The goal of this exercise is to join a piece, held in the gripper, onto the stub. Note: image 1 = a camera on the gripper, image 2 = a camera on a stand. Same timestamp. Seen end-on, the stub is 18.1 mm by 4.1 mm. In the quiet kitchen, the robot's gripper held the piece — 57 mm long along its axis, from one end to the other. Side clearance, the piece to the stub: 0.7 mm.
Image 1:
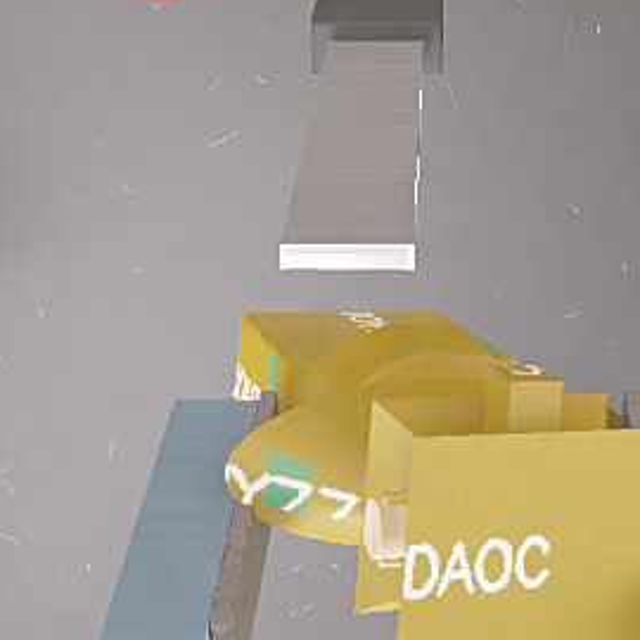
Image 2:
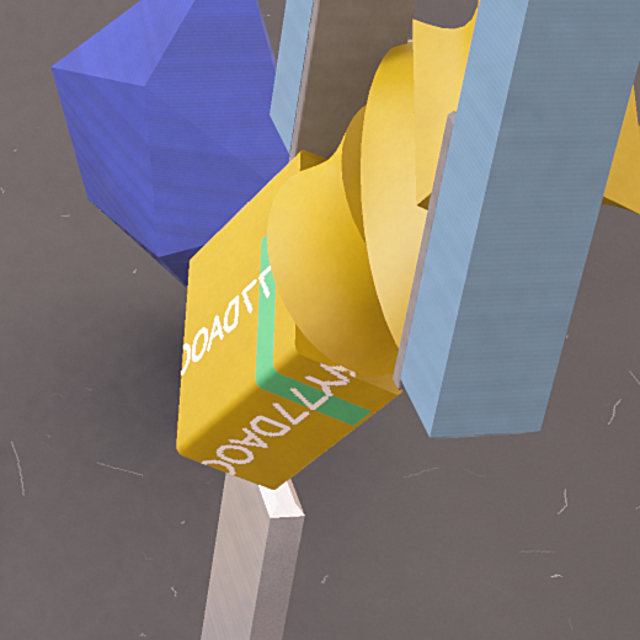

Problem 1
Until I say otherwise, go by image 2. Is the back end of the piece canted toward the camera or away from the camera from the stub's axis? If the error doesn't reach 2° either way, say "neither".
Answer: toward
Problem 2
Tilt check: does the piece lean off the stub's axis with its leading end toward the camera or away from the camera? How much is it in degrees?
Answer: away, 15°
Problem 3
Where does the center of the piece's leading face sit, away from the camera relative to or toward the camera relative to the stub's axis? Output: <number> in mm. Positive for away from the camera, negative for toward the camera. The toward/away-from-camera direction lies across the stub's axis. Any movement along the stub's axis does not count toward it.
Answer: -2.4
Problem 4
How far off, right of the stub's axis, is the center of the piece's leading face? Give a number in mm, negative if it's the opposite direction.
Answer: -5.8
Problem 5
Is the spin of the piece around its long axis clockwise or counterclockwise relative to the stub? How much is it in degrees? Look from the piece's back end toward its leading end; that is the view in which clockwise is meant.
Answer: clockwise, 9°
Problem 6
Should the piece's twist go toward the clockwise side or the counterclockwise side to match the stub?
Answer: counterclockwise
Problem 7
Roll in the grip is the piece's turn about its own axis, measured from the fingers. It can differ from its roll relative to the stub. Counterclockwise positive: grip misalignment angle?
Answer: -5°
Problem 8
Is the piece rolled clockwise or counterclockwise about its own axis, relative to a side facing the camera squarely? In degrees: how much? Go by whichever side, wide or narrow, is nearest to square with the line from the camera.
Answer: counterclockwise, 36°
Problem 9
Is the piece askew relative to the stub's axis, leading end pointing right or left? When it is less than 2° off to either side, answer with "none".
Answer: left
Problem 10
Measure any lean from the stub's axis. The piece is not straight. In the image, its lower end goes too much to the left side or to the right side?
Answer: left
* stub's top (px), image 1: (346, 261)
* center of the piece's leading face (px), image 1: (341, 365)
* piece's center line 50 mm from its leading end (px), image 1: (505, 514)
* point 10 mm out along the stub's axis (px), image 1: (340, 306)
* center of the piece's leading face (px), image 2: (231, 371)
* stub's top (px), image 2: (269, 458)
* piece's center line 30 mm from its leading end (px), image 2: (390, 232)
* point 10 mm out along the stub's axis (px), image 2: (280, 391)
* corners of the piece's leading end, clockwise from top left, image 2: (188, 256), (283, 297), (276, 493), (174, 454)
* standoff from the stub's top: 13.4 mm
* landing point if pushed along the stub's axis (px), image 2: (218, 463)
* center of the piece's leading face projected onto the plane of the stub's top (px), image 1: (350, 300)
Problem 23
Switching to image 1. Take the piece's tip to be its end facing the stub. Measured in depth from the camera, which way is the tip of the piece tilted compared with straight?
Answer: Away from the camera
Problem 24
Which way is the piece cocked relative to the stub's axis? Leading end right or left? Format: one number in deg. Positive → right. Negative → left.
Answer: -19
